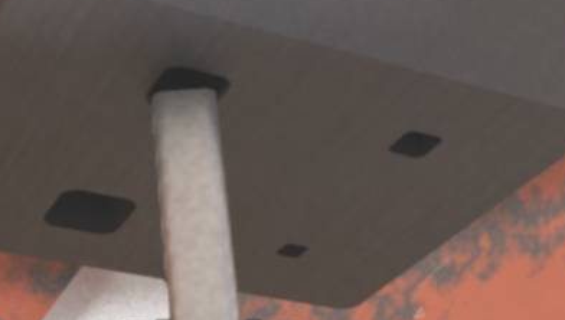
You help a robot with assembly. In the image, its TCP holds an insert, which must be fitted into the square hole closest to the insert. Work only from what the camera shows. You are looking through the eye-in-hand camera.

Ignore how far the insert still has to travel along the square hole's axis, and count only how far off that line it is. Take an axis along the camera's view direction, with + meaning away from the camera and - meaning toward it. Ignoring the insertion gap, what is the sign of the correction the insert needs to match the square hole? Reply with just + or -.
-
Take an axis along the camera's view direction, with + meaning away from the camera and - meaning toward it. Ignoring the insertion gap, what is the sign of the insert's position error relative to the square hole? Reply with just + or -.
+
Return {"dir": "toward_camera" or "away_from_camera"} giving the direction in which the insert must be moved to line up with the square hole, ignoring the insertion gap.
{"dir": "toward_camera"}
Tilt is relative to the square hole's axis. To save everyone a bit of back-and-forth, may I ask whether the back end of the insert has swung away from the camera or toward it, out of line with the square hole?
Away
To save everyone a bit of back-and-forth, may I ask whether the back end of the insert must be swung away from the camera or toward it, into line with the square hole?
Toward
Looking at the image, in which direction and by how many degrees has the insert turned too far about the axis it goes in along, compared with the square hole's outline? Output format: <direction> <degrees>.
counterclockwise 25
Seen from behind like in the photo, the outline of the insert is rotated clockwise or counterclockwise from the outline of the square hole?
counterclockwise
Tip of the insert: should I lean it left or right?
Right.
